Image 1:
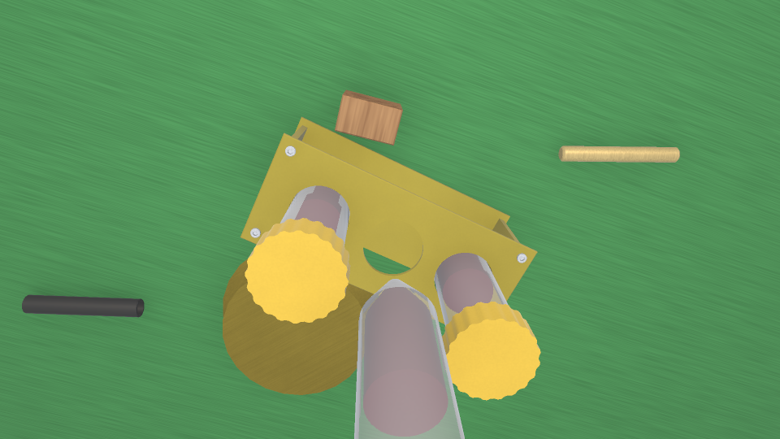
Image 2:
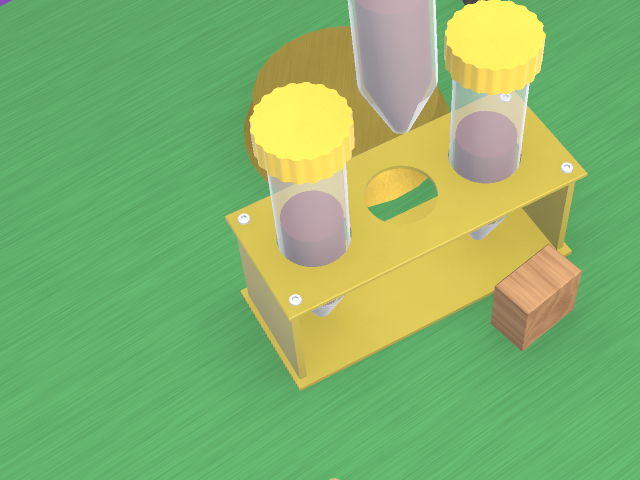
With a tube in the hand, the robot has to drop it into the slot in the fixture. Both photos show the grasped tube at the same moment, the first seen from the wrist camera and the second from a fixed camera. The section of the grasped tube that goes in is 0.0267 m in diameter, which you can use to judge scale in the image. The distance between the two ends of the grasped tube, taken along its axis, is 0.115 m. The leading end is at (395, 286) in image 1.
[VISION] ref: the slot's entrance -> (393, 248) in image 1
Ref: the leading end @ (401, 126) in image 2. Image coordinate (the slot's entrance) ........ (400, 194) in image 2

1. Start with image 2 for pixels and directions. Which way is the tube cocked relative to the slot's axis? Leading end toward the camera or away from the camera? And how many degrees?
Toward, 1 deg

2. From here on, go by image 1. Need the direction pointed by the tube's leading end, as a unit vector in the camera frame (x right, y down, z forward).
[-0.04, -0.37, 0.93]

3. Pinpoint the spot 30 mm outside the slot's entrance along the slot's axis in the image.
(395, 277)

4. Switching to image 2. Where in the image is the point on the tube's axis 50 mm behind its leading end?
(393, 20)

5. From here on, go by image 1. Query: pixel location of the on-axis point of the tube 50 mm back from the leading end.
(402, 371)

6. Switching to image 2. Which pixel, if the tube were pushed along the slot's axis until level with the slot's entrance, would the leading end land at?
(401, 193)

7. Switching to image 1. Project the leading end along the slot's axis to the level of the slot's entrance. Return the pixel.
(392, 248)

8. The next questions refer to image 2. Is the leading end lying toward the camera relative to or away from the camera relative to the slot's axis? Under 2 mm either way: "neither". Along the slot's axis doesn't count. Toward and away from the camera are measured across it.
neither

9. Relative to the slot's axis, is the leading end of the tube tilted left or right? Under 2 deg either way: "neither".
Right

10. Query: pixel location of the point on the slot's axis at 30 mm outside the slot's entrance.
(400, 142)

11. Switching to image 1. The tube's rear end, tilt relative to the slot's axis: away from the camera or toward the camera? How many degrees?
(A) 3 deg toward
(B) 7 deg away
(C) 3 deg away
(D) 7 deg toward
C
